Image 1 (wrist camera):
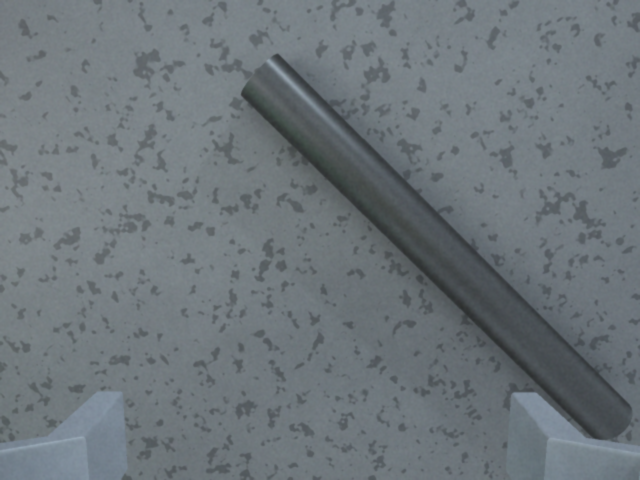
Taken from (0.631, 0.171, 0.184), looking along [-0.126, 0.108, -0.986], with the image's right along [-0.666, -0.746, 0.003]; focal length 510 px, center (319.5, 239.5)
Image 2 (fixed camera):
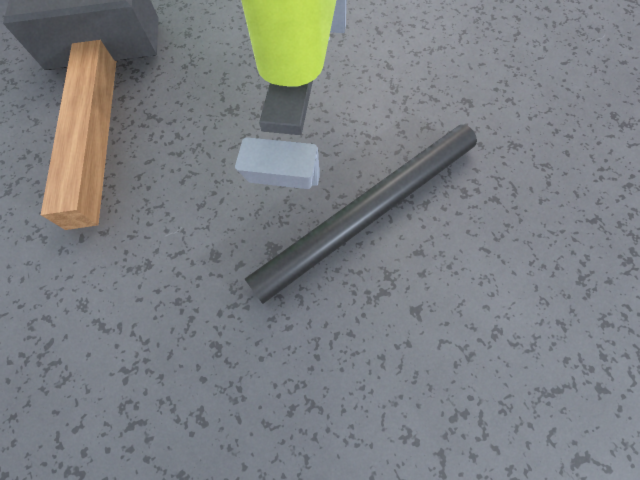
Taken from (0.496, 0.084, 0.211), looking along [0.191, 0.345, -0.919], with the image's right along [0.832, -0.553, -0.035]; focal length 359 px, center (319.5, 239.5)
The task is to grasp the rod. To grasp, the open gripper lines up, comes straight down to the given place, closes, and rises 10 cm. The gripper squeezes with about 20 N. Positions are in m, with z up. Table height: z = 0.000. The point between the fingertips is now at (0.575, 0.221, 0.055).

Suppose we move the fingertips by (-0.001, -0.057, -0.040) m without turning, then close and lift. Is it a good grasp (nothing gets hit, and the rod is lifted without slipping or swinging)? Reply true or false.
false
